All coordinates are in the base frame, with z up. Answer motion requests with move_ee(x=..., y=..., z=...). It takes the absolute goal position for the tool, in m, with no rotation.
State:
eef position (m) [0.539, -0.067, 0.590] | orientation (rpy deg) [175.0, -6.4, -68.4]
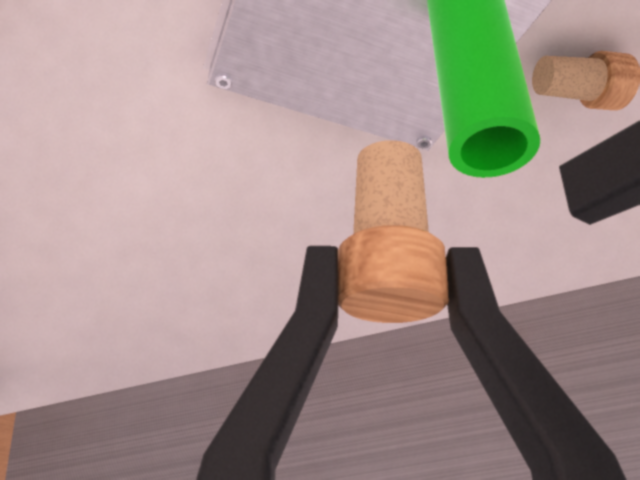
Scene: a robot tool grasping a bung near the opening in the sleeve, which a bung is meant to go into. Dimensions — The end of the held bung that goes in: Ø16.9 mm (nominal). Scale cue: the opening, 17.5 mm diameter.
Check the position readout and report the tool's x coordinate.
0.539
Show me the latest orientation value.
[175.0, -6.4, -68.4]
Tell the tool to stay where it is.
move_ee(x=0.539, y=-0.067, z=0.590)
